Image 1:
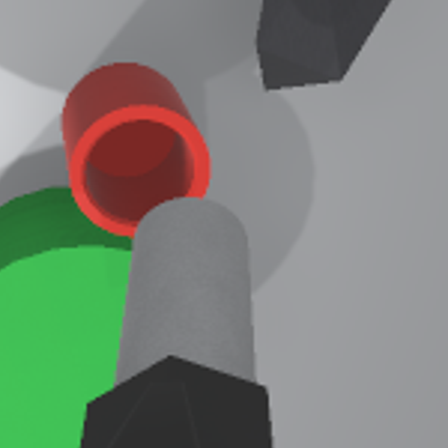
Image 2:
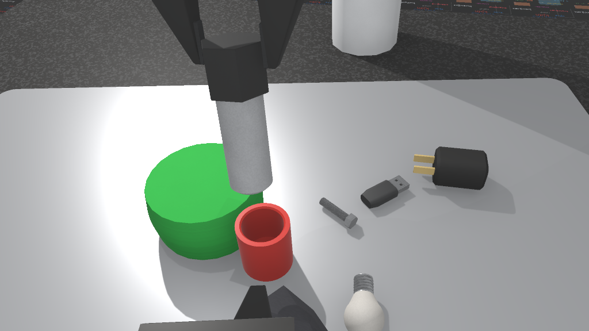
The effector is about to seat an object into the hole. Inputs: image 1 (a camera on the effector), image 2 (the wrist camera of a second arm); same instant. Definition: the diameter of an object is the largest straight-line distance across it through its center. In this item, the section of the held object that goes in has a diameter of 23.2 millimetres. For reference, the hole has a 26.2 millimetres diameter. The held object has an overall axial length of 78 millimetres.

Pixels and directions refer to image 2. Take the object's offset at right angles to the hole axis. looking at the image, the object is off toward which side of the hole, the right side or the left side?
the left side
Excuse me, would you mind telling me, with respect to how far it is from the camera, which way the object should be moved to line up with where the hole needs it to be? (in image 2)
Farther from the camera
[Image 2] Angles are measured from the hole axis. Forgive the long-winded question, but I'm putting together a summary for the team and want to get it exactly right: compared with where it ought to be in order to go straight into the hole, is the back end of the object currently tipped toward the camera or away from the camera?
Away
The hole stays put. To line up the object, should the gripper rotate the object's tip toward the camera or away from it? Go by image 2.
Rotate the tip 13° away from the camera.
